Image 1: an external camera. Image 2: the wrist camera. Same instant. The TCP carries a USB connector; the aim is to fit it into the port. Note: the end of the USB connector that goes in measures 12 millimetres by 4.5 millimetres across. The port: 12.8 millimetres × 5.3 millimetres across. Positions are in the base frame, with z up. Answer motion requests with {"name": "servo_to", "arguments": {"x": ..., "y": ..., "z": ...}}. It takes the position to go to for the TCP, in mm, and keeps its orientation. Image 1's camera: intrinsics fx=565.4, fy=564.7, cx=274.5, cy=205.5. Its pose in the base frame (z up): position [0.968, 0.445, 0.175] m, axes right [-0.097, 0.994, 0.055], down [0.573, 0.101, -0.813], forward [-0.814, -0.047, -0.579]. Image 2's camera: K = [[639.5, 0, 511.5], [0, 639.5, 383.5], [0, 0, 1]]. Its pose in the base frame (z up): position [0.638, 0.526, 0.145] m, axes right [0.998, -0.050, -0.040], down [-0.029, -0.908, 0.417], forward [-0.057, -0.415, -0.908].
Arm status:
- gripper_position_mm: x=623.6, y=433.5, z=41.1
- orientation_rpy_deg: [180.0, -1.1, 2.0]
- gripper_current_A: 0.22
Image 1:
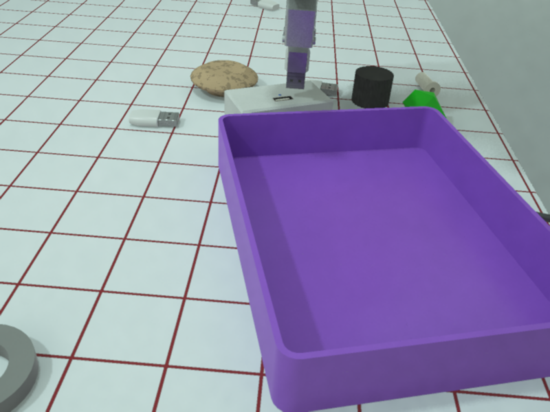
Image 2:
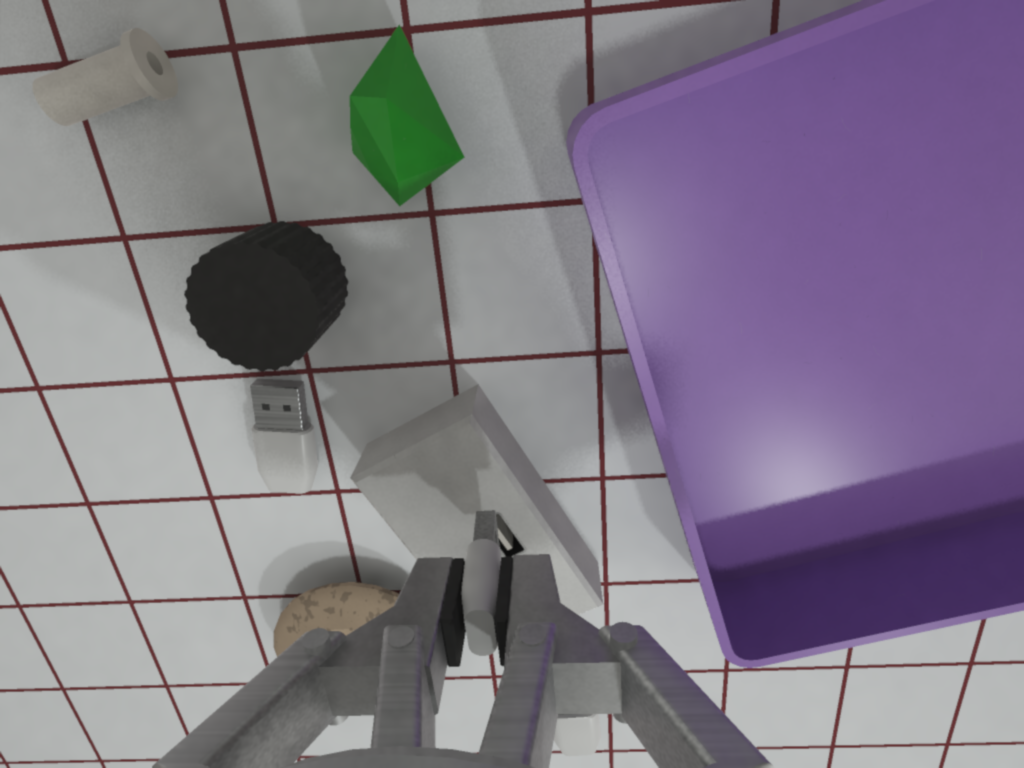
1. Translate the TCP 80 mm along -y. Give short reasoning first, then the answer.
Now at x=623.6, y=433.5, z=41.1
Move by x=0.0, y=-80.0, z=0.0
x: 623.6 + 0.0 = 623.6
y: 433.5 - 80.0 = 353.5
z: 41.1 + 0.0 = 41.1
So: {"name": "servo_to", "arguments": {"x": 623.6, "y": 353.5, "z": 41.1}}

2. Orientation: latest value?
[180.0, -1.1, 2.0]

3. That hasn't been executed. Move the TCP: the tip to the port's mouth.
{"name": "servo_to", "arguments": {"x": 626.2, "y": 426.3, "z": 33.7}}
